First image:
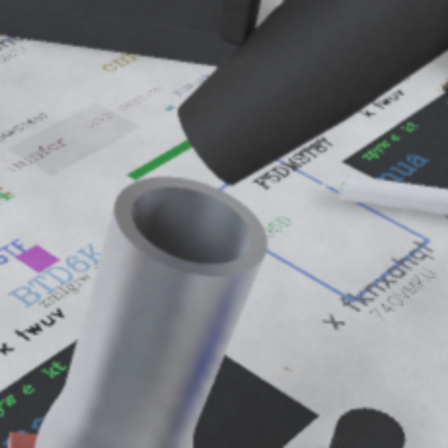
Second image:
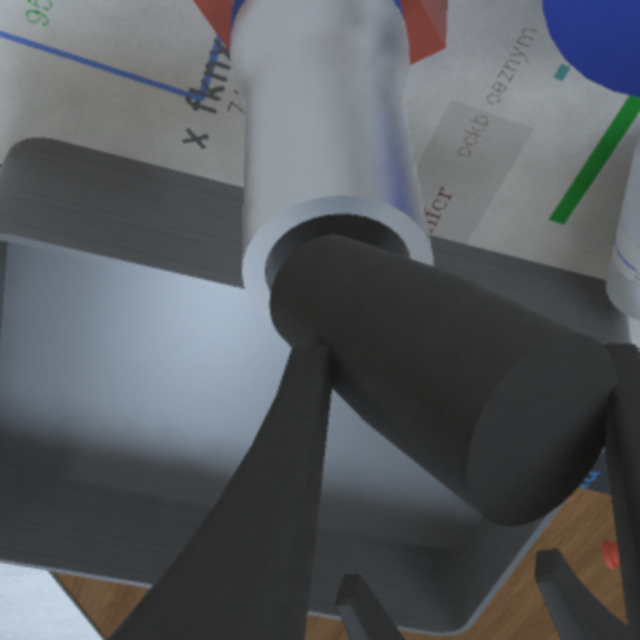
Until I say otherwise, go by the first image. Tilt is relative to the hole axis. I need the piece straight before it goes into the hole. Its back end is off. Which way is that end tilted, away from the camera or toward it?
Away from the camera.
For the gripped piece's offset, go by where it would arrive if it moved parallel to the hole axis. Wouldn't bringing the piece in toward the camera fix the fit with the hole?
Yes
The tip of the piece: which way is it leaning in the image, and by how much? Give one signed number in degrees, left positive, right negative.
34°
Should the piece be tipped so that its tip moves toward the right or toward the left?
Its tip should move toward the right.
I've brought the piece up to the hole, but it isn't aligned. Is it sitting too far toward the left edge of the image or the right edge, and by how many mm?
The left edge, 1.7 mm
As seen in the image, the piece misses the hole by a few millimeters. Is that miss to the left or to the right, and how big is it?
To the left, 1.7 mm
